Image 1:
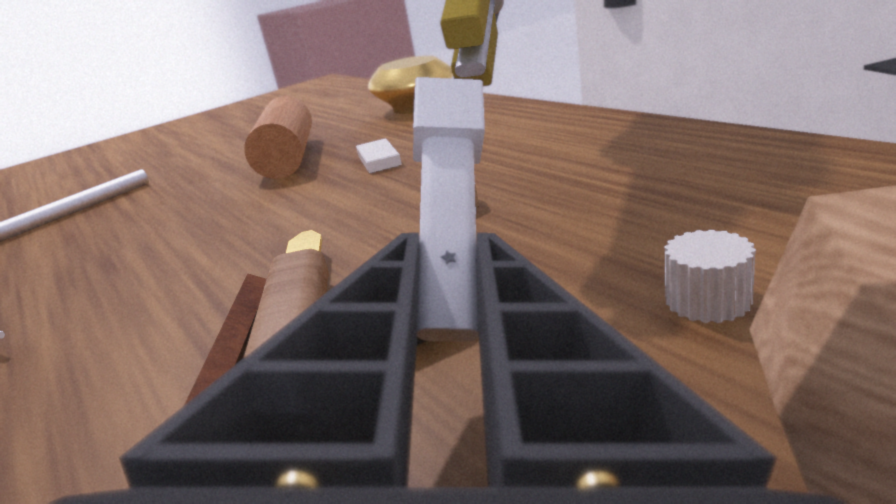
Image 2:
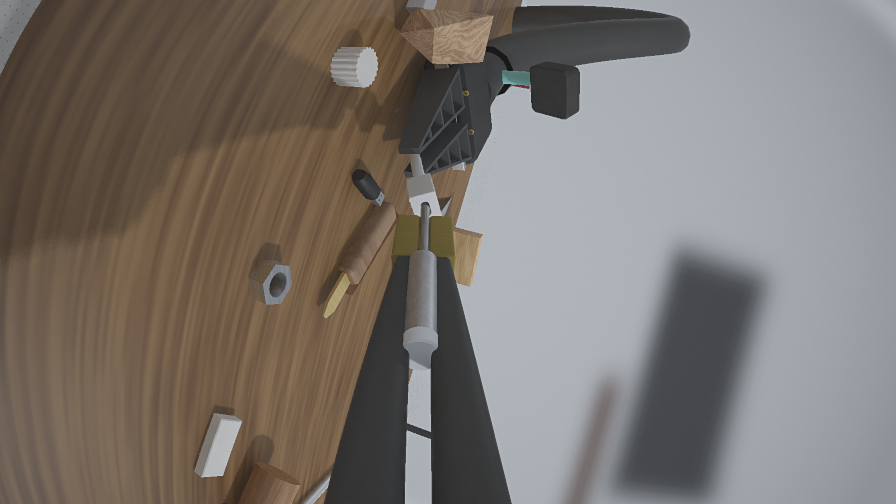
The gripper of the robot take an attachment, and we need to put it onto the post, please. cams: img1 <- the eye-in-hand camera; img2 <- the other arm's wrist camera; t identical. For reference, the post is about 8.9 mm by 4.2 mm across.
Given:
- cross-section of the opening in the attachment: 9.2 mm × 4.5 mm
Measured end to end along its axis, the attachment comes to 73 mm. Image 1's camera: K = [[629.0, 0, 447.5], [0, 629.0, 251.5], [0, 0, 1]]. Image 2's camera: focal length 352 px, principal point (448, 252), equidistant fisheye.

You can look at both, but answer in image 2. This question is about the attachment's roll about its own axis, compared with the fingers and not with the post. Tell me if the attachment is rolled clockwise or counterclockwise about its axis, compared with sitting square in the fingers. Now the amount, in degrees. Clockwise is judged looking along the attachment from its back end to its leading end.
Clockwise, 3 degrees
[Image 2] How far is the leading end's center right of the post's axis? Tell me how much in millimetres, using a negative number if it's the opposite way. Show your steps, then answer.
Leading end at (426, 208), post at (425, 213)
Gap along the axis ≈ 12.7 mm
Pushed straight on, it lands at (425, 222)
Its miss has a component of 0.9 px right
Scale that way ≈ 2.12 px/mm
Offset = 0.9 / 2.12 = 0.4 mm
So: 0.4
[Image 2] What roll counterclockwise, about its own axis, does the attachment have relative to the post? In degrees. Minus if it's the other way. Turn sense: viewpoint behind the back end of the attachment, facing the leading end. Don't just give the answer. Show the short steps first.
Across its leading end, its midline runs from (413, 212) to (439, 205)
Matched to the post, that would run from (412, 209) to (439, 208)
So it's rolled about 17° clockwise
So: -17
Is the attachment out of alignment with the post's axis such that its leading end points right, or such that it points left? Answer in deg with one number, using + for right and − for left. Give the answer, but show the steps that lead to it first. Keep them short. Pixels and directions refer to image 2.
Leading end at (426, 208)
50 mm back along its center line: (416, 163)
If it were straight, that would be at (427, 170)
The difference has a component of 11.6 px left
At about 1.6 px/mm, that's 11.6 / 1.6 = 7.2 mm
Its back end leans asin(7.2 / 50) = 8° that way, so its leading end points right
So: 8
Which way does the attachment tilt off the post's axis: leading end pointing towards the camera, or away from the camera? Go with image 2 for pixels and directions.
Away
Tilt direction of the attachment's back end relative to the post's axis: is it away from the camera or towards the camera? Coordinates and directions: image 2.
Towards
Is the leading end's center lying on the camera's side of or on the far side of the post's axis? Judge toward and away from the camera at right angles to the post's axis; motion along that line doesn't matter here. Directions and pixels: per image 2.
Far side
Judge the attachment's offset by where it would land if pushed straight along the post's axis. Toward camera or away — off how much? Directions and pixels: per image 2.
4.9 mm away from the camera.
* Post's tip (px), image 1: (469, 70)
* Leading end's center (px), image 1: (447, 96)
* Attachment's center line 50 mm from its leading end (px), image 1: (447, 245)
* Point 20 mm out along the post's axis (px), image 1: (462, 112)
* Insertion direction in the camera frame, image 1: [0.12, -0.76, 0.64]
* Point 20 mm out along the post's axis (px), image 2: (425, 193)
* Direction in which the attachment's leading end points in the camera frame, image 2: [0.17, 0.66, -0.73]
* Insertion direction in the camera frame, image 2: [0.03, 0.59, -0.80]
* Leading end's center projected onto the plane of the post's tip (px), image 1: (453, 70)
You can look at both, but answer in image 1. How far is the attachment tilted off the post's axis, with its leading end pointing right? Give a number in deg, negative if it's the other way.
-8
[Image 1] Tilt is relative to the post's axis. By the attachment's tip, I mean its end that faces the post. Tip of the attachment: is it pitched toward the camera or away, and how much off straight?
Toward, 6°
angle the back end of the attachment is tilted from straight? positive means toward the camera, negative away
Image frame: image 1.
-6°
